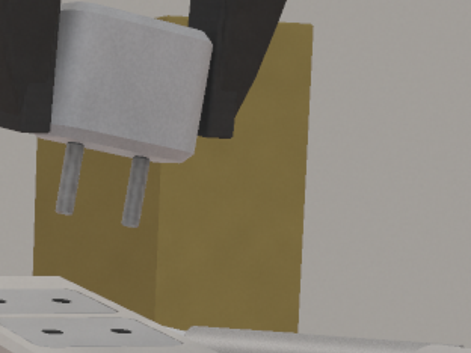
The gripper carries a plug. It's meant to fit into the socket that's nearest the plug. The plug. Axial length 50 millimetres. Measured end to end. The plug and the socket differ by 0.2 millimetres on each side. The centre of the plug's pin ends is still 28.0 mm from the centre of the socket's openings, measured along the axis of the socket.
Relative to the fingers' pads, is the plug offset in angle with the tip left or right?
Left
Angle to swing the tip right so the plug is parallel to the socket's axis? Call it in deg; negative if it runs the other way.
4.4
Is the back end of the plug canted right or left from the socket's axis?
Right
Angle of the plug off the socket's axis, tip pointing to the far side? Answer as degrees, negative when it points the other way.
-10.8
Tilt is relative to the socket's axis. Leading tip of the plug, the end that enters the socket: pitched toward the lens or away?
Toward the lens
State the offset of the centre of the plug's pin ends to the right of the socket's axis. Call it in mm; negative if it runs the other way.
-0.1
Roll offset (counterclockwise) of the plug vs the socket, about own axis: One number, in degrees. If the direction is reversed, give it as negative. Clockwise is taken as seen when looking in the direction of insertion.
3.4
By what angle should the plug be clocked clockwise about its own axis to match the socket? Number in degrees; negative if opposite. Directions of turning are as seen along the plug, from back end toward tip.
3.4
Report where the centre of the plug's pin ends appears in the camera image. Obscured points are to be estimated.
(97, 220)
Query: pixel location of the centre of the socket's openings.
(87, 331)
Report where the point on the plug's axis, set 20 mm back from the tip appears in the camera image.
(111, 139)
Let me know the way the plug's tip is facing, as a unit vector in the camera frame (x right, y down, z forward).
[-0.17, 0.98, 0.07]
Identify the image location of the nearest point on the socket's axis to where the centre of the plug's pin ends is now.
(97, 220)
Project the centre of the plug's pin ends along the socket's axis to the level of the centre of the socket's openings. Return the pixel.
(86, 331)
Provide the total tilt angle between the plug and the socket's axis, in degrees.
11.6°
